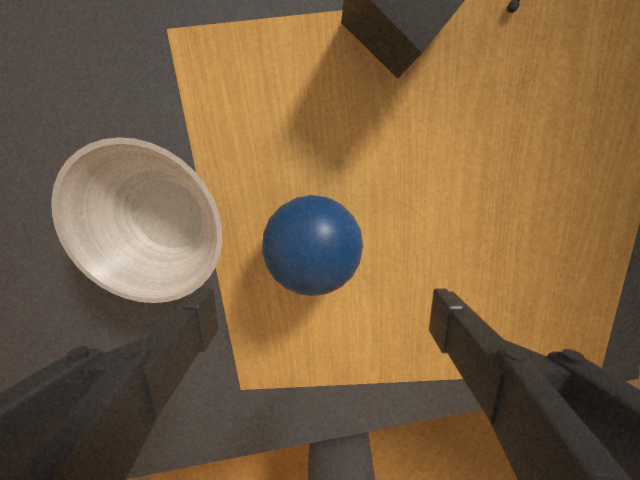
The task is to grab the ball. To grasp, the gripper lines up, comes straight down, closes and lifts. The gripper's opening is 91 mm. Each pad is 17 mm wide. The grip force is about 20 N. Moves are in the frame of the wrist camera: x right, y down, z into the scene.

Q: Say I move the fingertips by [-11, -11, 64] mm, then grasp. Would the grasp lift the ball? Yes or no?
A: Yes
